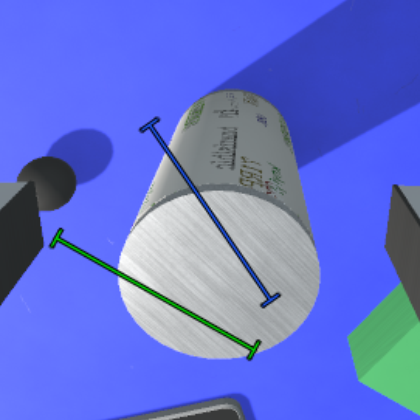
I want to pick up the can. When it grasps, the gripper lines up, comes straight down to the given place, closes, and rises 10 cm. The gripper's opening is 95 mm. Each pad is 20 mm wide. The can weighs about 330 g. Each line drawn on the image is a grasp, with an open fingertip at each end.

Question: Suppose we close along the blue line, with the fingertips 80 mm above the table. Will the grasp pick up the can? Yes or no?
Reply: Yes
